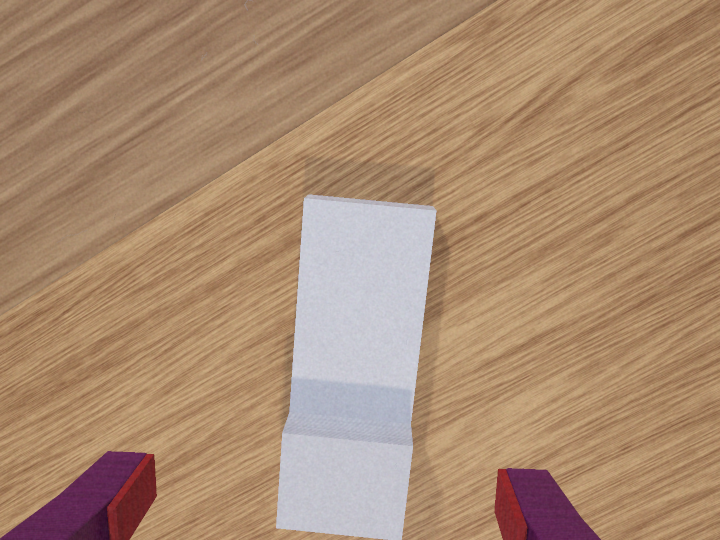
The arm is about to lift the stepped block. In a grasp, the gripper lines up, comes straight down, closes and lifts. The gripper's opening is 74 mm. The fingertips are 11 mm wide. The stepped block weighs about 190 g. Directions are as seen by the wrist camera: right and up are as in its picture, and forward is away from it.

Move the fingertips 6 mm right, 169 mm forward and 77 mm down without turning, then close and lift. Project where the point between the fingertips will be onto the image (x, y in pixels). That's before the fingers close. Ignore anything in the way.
[356, 512]

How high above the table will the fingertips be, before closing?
12 mm

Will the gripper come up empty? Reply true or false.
true

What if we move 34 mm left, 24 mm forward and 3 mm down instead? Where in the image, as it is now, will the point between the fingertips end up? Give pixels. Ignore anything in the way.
[197, 461]

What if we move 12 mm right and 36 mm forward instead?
[376, 435]

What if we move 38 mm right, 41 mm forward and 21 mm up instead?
[466, 358]

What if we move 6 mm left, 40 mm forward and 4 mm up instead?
[313, 417]

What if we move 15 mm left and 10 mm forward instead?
[262, 466]
